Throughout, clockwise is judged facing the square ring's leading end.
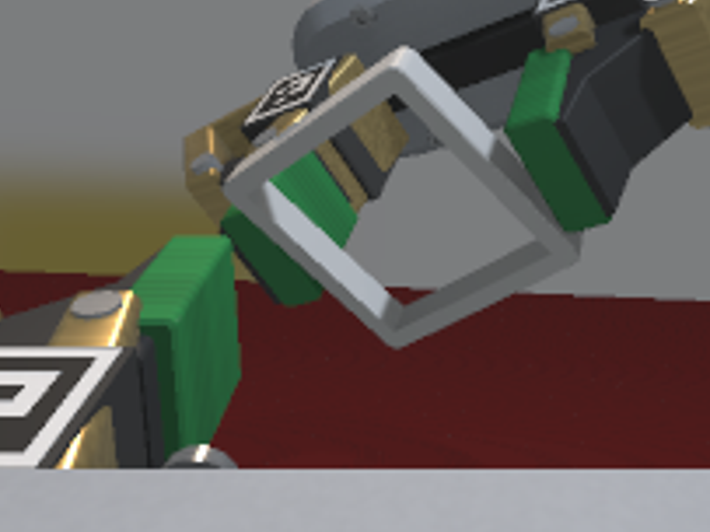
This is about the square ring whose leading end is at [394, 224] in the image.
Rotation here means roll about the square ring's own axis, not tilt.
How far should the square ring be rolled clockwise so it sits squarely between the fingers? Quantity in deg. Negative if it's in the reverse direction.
+13
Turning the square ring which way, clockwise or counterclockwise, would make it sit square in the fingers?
Clockwise
